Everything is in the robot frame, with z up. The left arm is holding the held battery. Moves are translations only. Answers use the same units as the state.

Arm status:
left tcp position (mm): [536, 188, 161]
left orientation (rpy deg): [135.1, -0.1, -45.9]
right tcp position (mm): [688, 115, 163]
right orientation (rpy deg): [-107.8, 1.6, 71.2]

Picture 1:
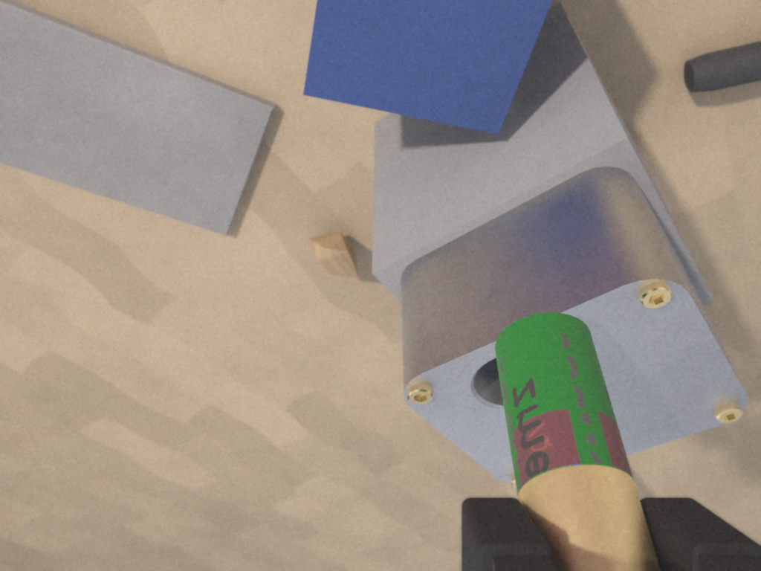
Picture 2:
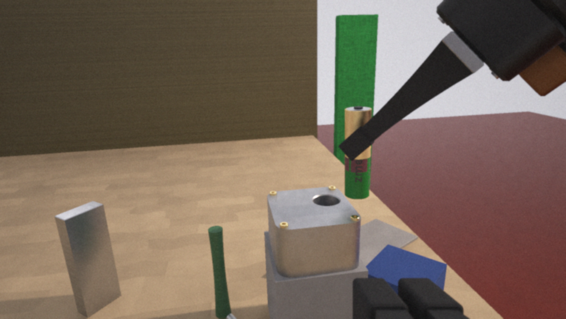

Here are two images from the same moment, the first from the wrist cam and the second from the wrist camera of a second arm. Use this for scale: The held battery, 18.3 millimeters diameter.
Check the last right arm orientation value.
[-107.8, 1.6, 71.2]

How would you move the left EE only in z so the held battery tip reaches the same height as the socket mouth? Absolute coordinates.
[536, 188, 153]

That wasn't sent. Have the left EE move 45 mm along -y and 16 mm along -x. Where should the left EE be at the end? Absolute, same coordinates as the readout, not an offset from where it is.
[520, 143, 161]
